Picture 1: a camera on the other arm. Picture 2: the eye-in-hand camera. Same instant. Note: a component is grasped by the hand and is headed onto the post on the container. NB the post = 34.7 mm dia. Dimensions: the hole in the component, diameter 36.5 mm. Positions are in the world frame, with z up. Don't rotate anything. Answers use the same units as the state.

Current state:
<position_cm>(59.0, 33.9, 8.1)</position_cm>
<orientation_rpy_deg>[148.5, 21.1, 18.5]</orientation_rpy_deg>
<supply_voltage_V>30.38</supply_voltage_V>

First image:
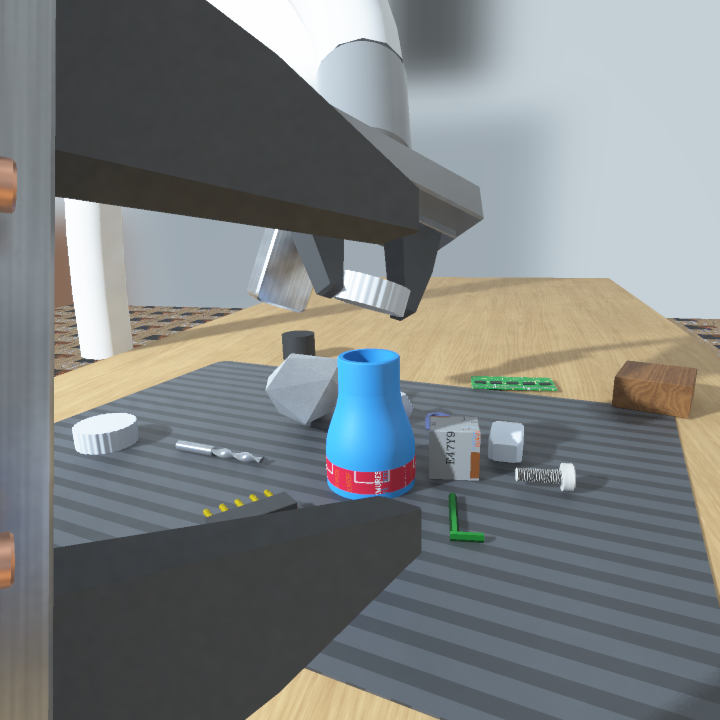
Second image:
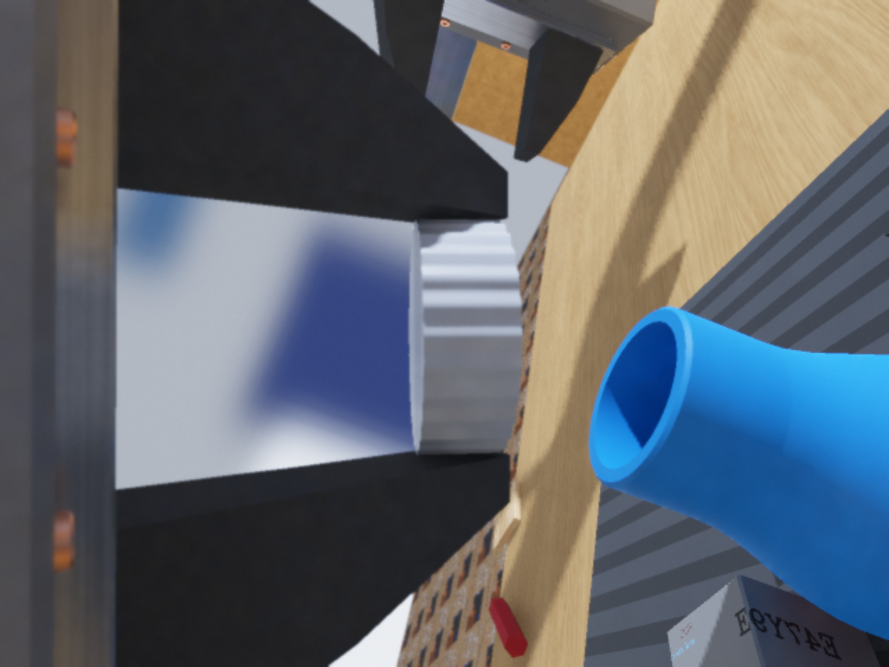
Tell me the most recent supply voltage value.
30.38 V
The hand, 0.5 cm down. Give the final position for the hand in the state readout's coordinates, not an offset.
(59.0, 33.9, 7.6)
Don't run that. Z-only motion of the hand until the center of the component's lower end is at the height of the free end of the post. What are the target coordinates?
(59.0, 33.9, 5.4)
